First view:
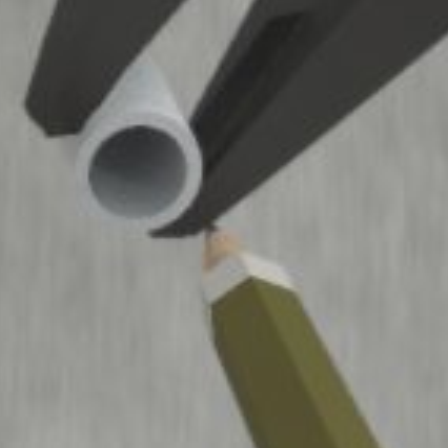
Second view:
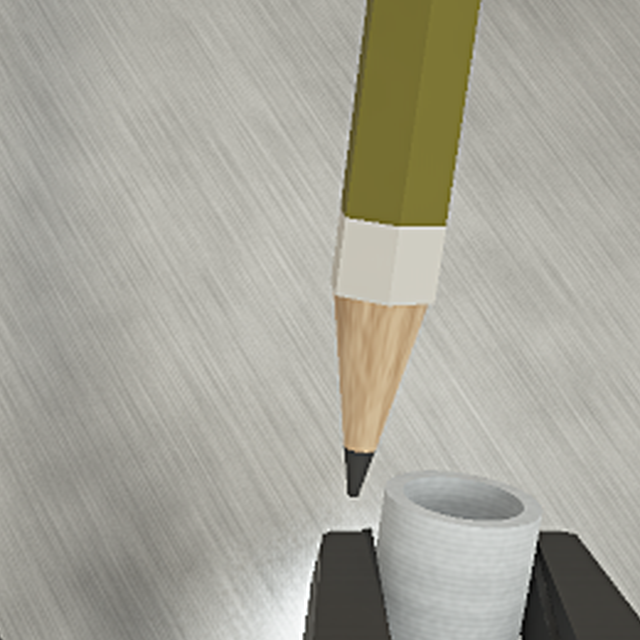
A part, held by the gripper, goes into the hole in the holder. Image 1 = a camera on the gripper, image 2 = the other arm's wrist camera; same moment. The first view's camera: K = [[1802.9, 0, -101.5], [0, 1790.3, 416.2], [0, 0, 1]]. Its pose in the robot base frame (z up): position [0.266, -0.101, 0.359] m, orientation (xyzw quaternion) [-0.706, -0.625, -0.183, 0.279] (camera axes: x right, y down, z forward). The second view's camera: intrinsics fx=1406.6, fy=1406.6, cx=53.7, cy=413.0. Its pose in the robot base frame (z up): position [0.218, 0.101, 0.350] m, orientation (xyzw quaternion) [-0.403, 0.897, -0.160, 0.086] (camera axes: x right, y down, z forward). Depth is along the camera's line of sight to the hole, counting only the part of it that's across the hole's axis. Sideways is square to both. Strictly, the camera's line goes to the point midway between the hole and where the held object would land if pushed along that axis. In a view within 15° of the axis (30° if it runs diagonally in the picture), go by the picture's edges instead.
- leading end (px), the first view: [210, 227]
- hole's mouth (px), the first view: [138, 173]
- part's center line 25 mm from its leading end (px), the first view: [252, 314]
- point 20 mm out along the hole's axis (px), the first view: [163, 237]
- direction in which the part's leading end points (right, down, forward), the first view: [-0.01, -0.45, 0.89]
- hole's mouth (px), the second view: [462, 497]
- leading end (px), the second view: [353, 495]
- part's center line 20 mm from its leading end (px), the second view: [382, 285]
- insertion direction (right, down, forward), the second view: [-0.06, 0.95, 0.31]
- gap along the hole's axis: 0 mm
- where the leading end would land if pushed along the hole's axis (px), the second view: [352, 497]
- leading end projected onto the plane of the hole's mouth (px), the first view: [210, 227]

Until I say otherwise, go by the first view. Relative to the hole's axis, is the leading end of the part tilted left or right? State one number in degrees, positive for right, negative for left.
0

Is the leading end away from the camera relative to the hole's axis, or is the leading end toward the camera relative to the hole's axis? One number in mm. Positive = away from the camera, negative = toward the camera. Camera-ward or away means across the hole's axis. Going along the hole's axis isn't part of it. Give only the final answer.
+10

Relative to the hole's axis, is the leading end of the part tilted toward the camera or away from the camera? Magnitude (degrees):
0 degrees

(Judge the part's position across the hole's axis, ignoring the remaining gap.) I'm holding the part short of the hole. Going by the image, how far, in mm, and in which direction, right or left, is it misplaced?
5 mm, right

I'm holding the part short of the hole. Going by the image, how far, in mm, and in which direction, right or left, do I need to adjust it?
5 mm, left
